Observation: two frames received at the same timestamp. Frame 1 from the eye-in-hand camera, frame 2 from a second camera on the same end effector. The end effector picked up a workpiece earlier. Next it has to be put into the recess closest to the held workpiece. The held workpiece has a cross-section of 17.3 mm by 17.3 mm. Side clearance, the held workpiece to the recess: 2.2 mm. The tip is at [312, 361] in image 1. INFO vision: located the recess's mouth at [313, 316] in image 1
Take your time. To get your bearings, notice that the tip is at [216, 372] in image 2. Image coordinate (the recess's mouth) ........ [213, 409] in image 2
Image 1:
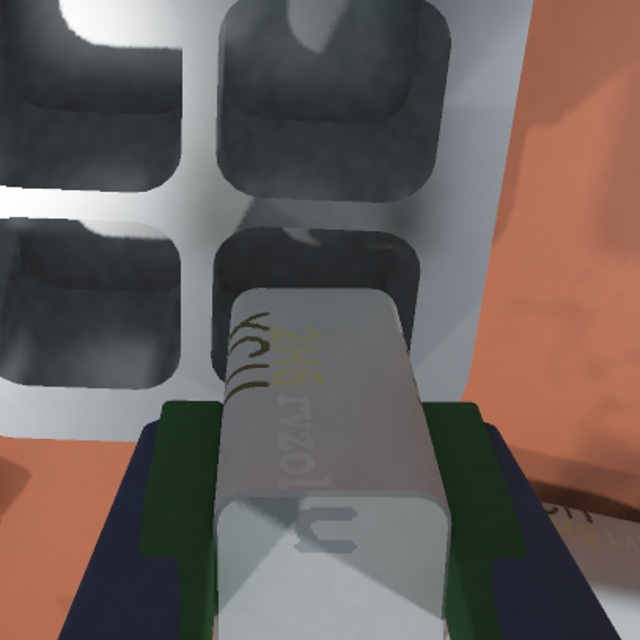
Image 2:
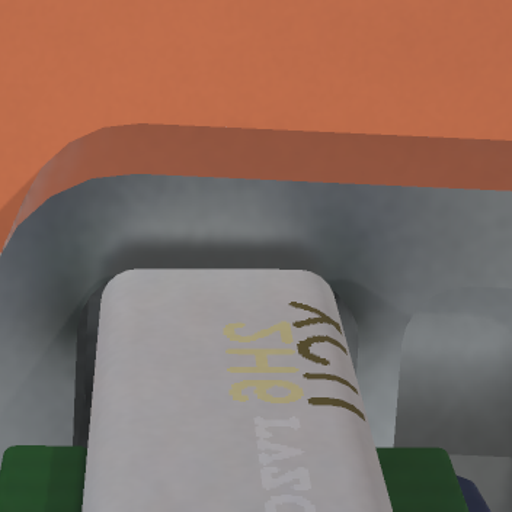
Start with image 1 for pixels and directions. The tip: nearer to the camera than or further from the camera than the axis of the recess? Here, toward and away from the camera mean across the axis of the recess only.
further
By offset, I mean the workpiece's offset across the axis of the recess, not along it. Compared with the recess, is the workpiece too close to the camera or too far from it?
Too far
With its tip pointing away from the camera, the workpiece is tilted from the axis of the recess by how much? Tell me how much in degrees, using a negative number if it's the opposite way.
+9
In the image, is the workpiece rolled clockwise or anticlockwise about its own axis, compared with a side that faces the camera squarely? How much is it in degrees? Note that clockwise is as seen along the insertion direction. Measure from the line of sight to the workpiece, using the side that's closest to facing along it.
clockwise, 5°
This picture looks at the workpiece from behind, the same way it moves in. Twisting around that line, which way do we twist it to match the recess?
Clockwise.
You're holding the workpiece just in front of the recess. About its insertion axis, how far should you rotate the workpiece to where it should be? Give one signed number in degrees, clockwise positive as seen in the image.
+2°
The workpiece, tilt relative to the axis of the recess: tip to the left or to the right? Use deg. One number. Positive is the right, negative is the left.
-1
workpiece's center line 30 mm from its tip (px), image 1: [327, 551]
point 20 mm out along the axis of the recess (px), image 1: [321, 447]
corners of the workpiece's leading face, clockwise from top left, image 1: [231, 286], [397, 287], [390, 431], [232, 430]
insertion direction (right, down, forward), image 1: [0.00, -0.46, 0.89]
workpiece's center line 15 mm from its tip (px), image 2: [225, 483]
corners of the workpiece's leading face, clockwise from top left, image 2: [100, 266], [336, 267], [325, 472], [102, 471]
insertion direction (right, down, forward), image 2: [0.00, -0.17, 0.99]
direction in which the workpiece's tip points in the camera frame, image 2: [0.00, -0.32, 0.95]
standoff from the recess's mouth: 2.5 mm
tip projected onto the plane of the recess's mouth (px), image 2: [214, 360]
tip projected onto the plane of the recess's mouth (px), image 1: [312, 346]
